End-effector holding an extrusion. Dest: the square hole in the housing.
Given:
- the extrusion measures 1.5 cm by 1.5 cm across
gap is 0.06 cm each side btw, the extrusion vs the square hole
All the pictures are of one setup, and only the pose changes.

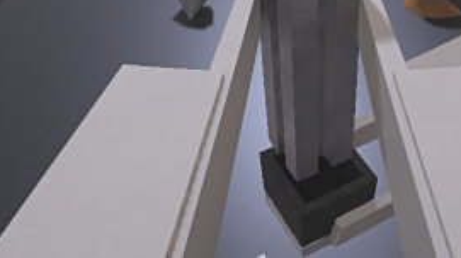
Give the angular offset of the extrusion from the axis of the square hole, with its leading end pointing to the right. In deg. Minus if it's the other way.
0

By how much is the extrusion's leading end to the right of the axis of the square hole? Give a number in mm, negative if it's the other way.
-1.9

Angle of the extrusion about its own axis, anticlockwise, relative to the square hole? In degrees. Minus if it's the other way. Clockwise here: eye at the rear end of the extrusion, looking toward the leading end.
-1

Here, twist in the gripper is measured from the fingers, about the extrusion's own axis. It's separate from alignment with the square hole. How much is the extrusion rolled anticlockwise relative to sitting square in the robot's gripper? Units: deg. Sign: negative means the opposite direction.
+28

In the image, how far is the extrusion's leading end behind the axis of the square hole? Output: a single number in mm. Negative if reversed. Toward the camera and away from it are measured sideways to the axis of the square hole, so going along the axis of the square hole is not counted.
+3.2

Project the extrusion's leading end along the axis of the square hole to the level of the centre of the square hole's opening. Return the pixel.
[309, 155]

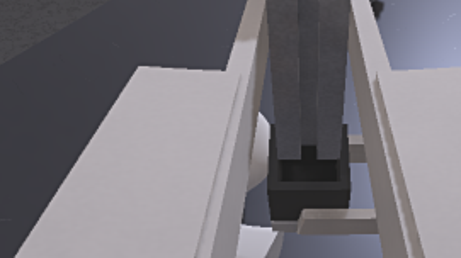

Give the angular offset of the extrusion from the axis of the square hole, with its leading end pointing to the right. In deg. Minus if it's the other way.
0

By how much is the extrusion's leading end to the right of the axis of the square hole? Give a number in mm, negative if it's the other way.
0.0

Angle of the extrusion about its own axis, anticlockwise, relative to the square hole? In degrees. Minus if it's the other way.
0

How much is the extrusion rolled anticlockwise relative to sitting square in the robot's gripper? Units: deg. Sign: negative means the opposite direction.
0

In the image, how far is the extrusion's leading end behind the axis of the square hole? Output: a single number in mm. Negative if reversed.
0.0

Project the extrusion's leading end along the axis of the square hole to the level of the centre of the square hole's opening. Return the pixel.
[308, 156]

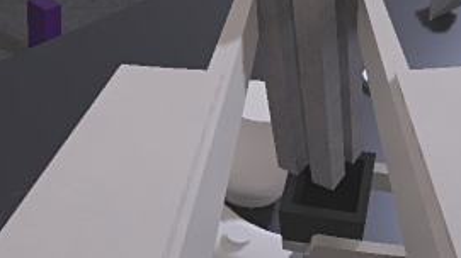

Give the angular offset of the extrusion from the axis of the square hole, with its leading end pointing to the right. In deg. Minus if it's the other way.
+4

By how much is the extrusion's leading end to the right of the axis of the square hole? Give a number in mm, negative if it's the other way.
-2.0

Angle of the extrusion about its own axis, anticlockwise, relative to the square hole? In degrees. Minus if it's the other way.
-21

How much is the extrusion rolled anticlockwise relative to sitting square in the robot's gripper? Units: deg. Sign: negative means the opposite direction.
-32

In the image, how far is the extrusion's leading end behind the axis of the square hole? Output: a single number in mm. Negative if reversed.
+1.4

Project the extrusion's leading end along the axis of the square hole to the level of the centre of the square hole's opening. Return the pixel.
[321, 176]

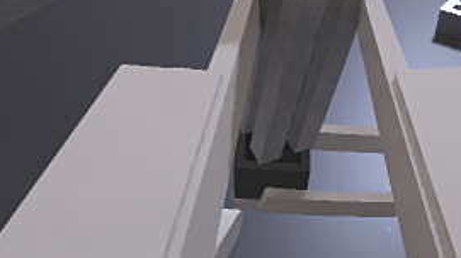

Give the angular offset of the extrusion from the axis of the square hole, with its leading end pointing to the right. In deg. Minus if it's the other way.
-6

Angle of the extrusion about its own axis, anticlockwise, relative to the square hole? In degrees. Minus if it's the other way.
+28

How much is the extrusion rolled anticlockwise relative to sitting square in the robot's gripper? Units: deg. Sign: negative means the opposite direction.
+28

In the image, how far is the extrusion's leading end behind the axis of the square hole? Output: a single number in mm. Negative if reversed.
-11.2

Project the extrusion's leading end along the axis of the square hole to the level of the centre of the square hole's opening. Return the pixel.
[271, 171]

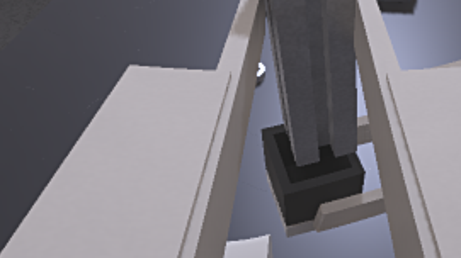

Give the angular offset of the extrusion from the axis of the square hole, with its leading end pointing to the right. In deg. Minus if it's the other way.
+3

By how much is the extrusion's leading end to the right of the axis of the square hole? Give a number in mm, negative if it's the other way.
+1.8

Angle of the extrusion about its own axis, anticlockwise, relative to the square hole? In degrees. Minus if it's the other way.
-3

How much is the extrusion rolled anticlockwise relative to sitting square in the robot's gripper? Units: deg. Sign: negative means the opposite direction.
+15

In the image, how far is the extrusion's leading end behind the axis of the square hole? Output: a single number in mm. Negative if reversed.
+0.6

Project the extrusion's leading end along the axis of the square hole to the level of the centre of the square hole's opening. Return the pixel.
[318, 149]

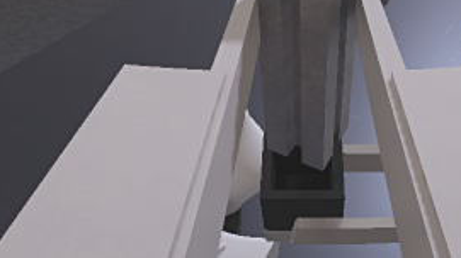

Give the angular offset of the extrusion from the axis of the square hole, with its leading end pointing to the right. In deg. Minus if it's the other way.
0

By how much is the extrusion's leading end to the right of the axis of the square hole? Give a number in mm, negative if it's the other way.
+1.6

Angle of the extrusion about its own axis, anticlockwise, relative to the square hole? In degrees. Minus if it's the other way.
-26

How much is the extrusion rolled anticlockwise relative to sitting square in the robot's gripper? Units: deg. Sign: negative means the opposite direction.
-26

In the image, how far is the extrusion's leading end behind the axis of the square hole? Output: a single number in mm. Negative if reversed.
+1.4

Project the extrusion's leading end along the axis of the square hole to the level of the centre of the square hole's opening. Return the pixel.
[308, 160]

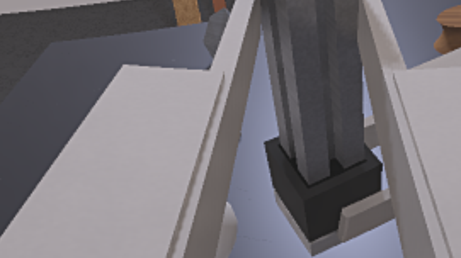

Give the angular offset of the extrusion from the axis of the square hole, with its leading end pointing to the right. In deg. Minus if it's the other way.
0

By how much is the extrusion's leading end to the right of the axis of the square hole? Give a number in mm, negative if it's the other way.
+0.1

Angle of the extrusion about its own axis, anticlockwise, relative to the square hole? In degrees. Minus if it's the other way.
0

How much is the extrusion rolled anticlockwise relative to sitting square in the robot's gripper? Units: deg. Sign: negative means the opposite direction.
+28

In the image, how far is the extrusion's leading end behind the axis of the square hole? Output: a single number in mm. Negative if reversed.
0.0

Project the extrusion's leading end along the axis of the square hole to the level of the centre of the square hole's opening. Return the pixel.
[322, 153]

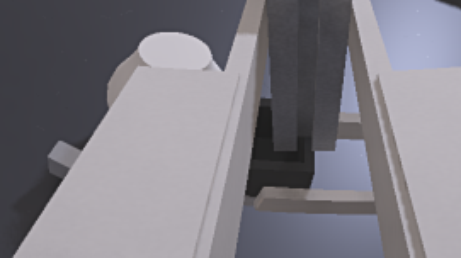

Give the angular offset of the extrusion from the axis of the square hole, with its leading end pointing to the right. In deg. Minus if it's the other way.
+5

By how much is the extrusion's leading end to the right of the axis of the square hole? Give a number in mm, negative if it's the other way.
+7.5

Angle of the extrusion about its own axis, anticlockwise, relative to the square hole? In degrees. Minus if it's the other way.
+1

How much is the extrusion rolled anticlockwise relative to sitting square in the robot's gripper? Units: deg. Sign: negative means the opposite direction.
+1

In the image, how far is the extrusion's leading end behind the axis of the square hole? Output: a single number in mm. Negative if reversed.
+2.6

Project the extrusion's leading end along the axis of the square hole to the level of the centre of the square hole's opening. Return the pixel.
[303, 129]
